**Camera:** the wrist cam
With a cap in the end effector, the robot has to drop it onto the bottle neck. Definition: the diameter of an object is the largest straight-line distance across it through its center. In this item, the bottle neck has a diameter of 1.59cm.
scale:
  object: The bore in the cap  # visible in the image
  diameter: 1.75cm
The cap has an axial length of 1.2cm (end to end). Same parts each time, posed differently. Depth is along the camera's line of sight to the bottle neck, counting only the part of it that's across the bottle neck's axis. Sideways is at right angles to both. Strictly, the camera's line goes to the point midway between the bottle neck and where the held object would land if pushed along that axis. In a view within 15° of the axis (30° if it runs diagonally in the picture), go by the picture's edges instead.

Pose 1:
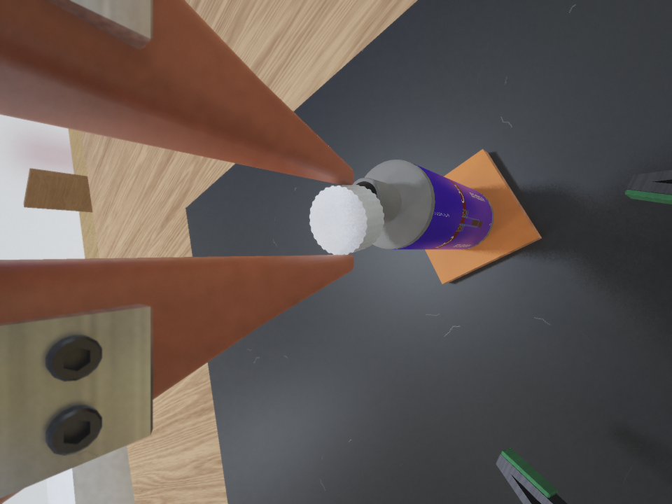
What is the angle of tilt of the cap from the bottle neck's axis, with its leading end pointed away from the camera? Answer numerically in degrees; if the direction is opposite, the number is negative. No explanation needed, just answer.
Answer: 8.0
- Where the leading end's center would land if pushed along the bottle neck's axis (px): x=362, y=218

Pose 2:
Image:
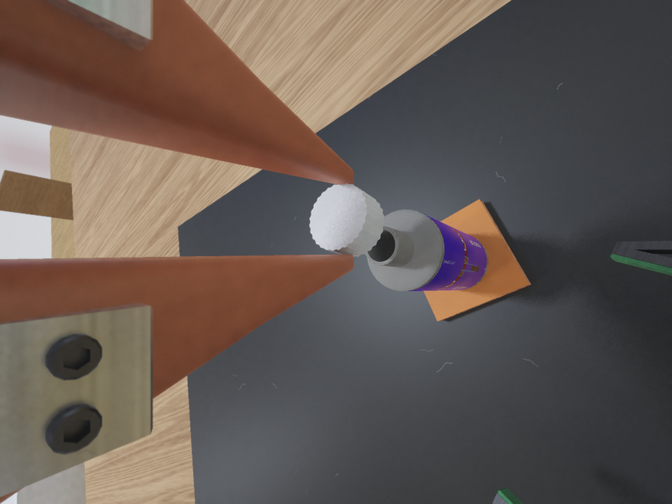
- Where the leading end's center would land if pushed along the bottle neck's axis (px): x=381, y=232

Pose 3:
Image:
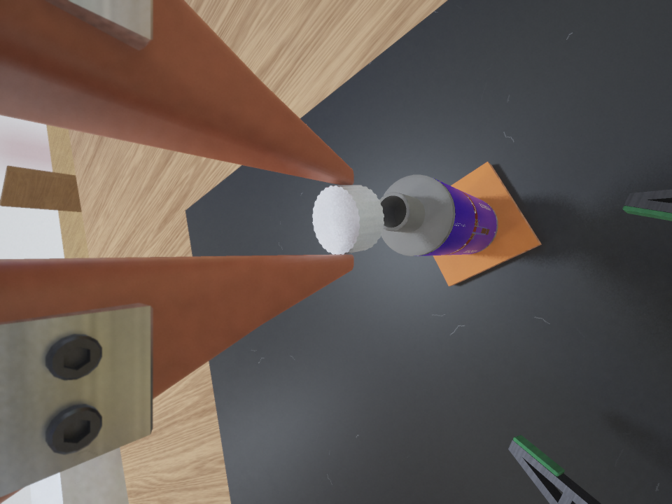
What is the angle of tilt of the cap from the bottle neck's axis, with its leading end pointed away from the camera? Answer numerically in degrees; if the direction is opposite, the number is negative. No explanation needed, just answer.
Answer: -6.9
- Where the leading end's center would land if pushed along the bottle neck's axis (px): x=388, y=222

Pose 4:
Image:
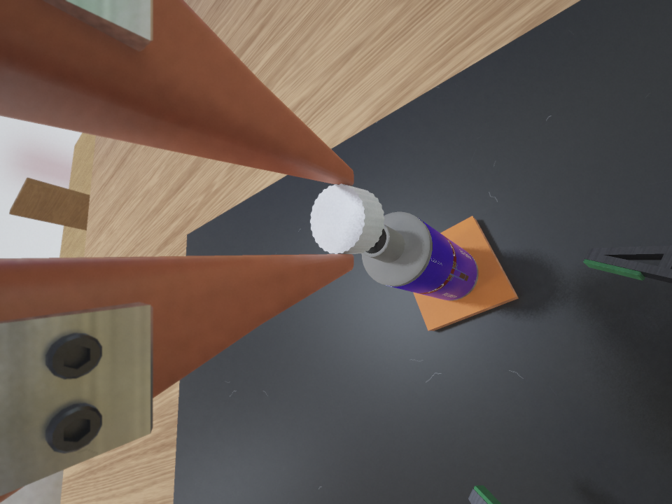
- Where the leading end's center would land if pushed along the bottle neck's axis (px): x=392, y=239

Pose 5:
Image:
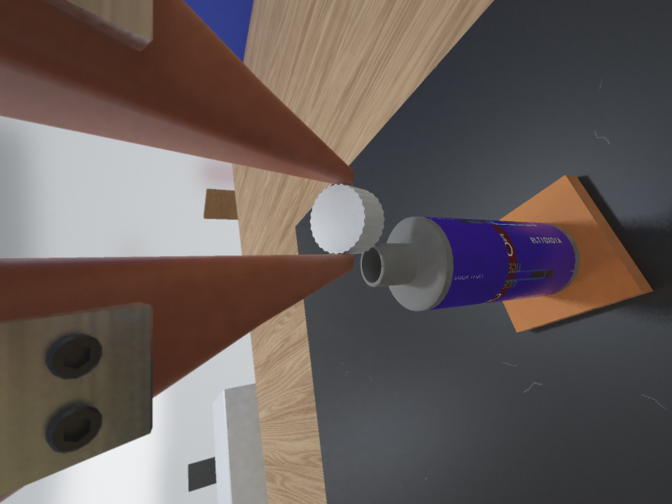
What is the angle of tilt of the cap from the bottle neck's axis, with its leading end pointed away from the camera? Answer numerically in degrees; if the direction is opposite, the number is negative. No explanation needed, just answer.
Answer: 24.6
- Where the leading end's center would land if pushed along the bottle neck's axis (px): x=370, y=222

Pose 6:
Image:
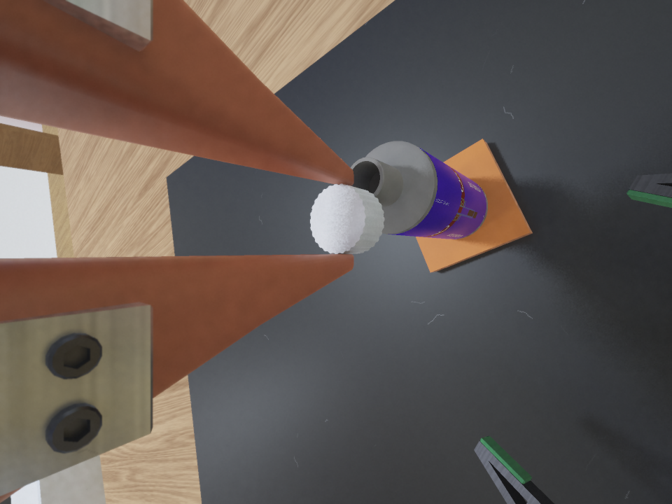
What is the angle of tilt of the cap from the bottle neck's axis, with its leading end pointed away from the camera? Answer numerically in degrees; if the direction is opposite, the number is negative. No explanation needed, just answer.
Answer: 0.0
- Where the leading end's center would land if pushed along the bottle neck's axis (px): x=356, y=221
